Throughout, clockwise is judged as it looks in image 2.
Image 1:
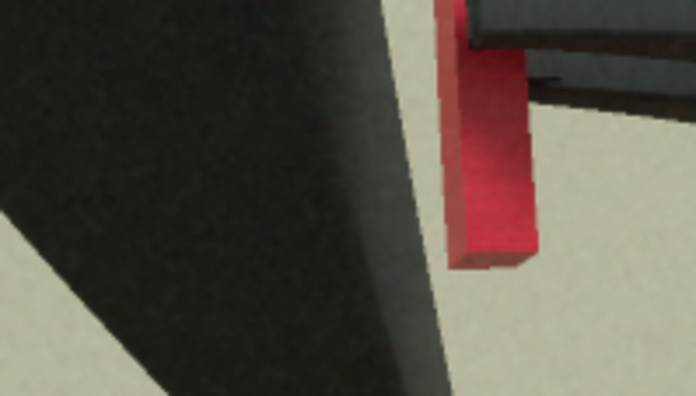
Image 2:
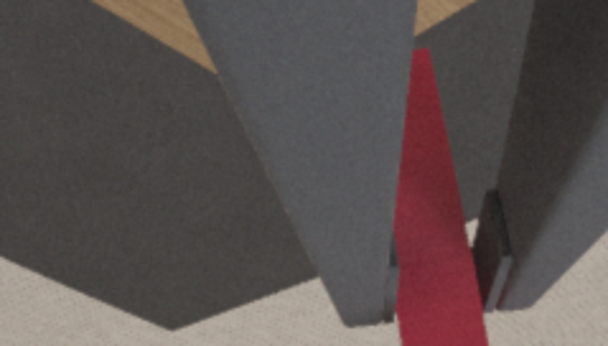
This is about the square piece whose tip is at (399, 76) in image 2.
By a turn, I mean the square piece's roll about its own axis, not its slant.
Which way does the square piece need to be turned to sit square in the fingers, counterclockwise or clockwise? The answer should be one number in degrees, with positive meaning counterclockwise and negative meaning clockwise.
-11.5
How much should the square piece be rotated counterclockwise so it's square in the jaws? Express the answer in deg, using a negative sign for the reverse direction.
-11.5
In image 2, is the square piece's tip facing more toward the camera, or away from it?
Away
